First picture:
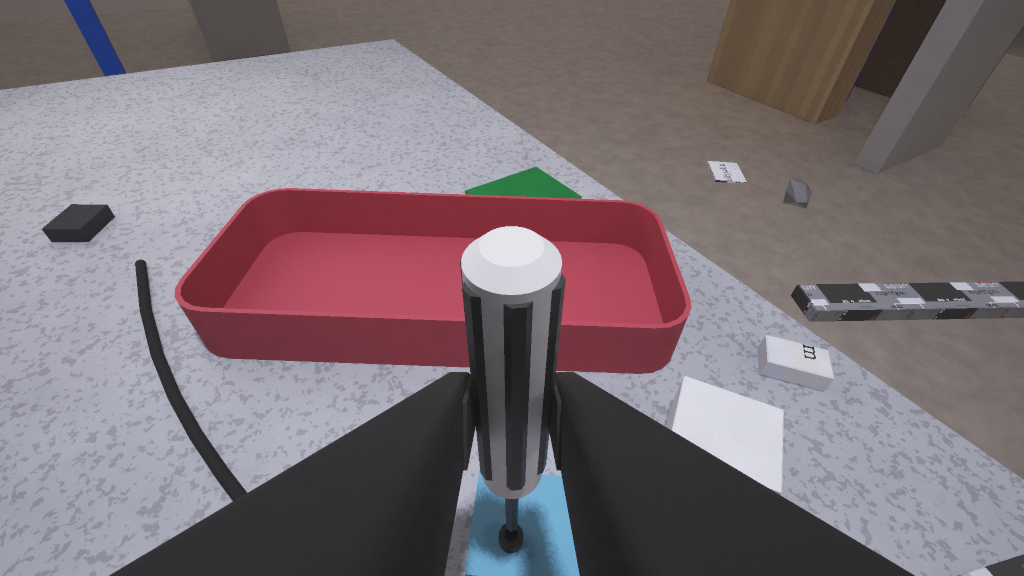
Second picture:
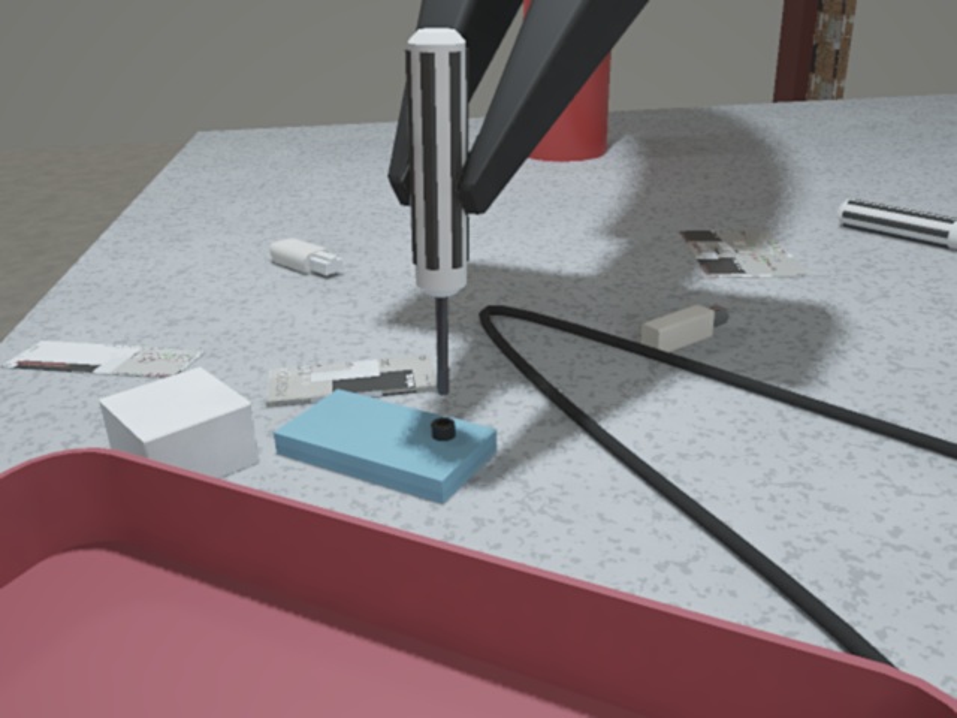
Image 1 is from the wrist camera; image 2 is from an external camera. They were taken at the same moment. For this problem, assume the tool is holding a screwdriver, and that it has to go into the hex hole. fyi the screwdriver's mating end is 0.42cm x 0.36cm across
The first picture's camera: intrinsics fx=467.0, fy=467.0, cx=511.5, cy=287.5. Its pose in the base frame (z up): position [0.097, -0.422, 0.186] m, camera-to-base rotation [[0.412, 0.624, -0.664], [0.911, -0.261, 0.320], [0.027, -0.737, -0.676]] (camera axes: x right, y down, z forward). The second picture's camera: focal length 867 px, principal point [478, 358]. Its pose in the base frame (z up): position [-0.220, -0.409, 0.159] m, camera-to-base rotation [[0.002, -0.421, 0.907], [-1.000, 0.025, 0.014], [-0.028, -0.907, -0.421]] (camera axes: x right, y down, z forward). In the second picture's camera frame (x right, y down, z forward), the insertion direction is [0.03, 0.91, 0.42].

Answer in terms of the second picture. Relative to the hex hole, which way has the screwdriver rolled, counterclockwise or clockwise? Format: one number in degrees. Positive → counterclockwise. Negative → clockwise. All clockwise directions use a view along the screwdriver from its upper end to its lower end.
5
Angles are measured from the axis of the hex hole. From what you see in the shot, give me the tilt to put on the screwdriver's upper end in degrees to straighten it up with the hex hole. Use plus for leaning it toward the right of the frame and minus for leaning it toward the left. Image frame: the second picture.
-2°
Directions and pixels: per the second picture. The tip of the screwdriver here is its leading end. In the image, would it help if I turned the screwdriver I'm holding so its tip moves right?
Yes
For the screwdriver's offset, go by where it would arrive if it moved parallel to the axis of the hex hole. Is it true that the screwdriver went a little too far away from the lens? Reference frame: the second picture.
Yes
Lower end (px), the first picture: [511, 525]
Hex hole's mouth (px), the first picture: [511, 534]
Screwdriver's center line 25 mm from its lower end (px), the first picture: [511, 492]
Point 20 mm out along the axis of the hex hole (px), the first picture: [512, 510]
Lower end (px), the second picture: [443, 393]
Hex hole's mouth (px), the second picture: [443, 422]
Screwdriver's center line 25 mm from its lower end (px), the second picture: [441, 326]
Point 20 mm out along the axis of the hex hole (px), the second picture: [440, 370]
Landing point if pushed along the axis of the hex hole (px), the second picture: [444, 421]
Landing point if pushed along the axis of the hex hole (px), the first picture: [510, 537]
